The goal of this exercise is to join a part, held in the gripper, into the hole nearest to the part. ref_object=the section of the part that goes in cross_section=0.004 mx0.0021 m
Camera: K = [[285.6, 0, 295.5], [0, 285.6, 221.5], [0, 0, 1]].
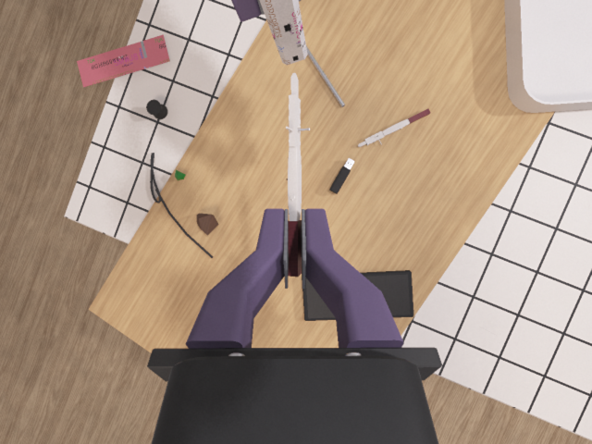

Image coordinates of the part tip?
(294, 73)
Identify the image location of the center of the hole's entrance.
(287, 27)
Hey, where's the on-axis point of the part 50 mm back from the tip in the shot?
(294, 183)
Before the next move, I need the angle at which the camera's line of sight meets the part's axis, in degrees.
68 degrees
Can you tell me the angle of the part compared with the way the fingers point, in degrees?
48 degrees
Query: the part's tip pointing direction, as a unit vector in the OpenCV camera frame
[0.00, -0.99, -0.10]
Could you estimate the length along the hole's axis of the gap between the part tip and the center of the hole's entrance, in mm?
18.3 mm
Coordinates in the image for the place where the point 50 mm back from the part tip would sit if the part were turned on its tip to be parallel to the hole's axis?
(321, 180)
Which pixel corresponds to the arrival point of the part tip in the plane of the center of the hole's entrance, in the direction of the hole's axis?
(284, 33)
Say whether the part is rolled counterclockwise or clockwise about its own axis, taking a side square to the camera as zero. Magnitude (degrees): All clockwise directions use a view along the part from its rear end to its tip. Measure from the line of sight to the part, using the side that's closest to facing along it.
Can't tell exactly from this view: probably between 17 degrees clockwise and 25 degrees counterclockwise. I'd look again from closer, or from another side.
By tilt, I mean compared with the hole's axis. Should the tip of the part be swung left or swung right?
It should be swung left.
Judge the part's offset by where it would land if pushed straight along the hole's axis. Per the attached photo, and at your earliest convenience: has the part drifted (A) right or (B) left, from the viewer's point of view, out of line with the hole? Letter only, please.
B
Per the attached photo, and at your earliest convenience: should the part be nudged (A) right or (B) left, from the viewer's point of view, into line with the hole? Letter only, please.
A
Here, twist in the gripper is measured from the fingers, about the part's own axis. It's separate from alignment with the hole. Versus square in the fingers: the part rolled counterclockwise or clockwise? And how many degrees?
Hard to tell from this view: somewhere between 13 degrees counterclockwise and 55 degrees counterclockwise. A closer look or another angle would help.
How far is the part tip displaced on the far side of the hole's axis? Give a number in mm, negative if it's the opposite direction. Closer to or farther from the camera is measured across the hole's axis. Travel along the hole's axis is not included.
3.5
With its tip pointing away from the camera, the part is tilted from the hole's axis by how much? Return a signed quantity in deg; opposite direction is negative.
-1
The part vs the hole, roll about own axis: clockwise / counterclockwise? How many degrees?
Unclear from this view: somewhere between 2 degrees counterclockwise and 44 degrees counterclockwise. A closer look or another angle would help.
